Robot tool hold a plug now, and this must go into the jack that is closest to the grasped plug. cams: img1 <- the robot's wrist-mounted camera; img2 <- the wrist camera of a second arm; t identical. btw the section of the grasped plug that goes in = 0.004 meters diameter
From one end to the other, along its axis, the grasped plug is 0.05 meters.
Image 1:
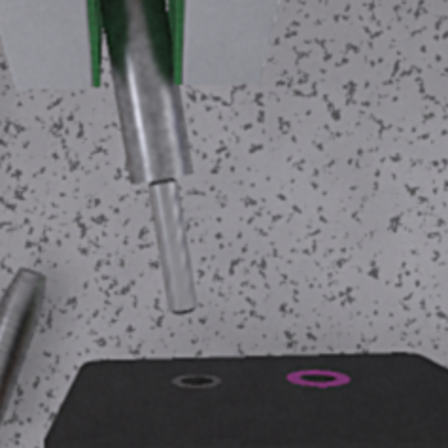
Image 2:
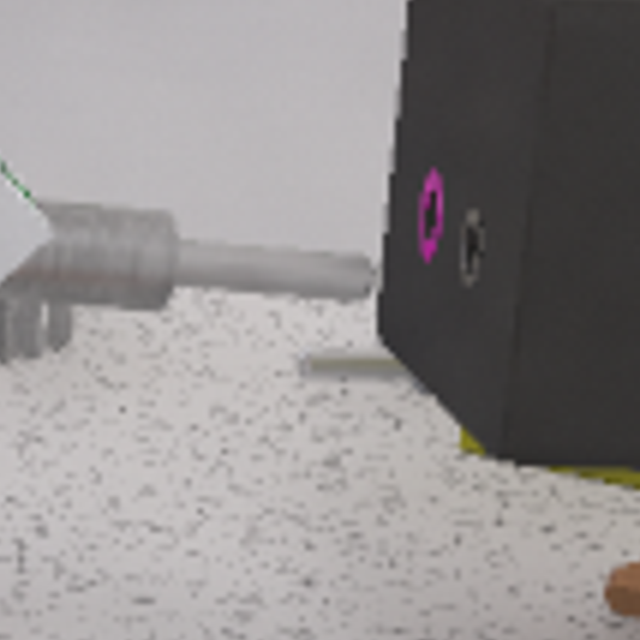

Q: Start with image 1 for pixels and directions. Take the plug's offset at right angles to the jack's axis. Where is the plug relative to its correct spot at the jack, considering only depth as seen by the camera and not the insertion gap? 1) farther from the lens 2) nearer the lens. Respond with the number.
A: 1
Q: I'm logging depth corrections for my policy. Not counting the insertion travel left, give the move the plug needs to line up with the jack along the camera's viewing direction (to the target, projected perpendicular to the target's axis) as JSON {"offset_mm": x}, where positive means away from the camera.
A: {"offset_mm": -3}
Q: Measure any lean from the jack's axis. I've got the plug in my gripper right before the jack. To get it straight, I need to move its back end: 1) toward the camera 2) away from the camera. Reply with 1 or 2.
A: 2
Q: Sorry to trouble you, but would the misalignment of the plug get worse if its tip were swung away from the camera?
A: Yes
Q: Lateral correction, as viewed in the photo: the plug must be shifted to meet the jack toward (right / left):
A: Right
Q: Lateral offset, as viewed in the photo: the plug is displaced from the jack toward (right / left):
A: Left
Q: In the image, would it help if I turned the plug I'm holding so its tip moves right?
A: No
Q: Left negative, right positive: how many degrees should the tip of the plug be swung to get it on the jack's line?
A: -7°
